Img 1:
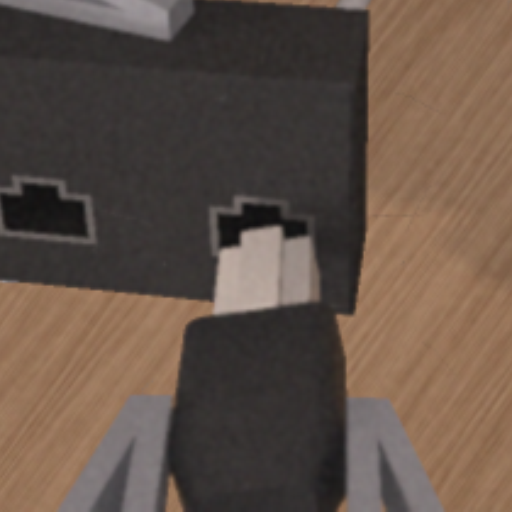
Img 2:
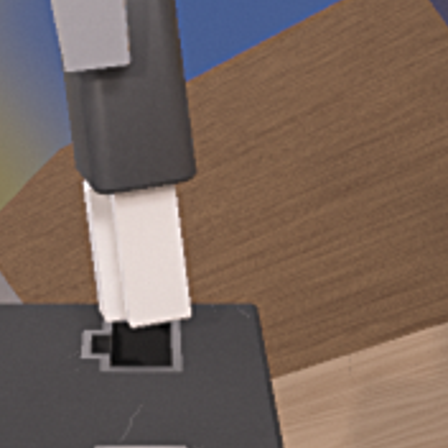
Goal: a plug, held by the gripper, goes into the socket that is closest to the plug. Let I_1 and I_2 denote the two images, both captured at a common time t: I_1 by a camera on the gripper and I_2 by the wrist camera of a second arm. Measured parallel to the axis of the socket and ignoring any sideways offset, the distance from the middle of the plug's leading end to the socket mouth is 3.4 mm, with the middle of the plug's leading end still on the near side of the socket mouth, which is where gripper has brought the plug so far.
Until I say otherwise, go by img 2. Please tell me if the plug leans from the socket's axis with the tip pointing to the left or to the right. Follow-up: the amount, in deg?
6.9° right
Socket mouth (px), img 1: (262, 235)
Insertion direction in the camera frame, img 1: [0.15, -0.50, 0.85]
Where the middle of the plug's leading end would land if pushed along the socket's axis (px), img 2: (152, 338)
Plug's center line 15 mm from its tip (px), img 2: (134, 175)

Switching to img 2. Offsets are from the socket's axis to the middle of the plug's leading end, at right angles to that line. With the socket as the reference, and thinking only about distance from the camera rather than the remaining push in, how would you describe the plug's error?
Further from the camera than the target

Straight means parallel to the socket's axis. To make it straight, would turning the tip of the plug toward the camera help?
No

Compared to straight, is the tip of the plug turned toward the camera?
Yes
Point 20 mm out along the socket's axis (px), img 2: (140, 168)
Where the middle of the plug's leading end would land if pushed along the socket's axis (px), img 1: (274, 243)
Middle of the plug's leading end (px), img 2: (151, 309)

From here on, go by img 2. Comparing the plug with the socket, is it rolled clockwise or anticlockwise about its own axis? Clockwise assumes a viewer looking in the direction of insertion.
Anticlockwise
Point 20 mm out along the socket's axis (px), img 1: (234, 357)
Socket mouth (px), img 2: (141, 344)
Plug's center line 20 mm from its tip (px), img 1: (263, 374)
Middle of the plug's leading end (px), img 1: (270, 262)
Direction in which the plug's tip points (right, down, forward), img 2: [0.13, 0.99, 0.02]
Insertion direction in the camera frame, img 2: [0.01, 0.99, 0.15]
